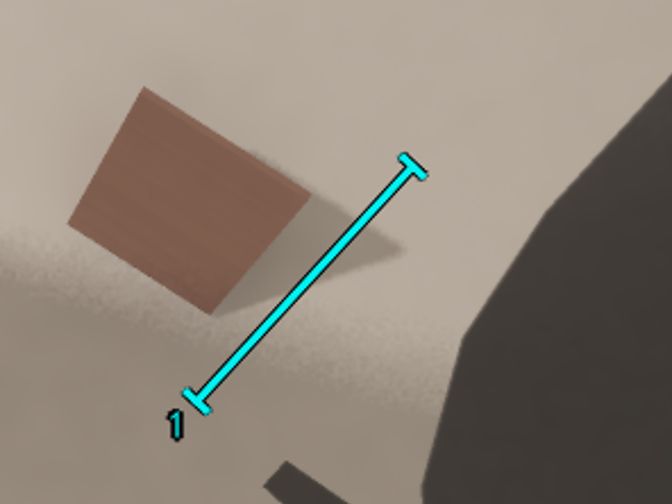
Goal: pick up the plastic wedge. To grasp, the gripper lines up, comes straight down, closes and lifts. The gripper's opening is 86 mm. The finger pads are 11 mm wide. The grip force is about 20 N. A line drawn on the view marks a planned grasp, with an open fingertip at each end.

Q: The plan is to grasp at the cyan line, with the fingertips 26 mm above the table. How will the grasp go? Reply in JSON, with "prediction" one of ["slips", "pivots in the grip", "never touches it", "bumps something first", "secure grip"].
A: {"prediction": "never touches it"}
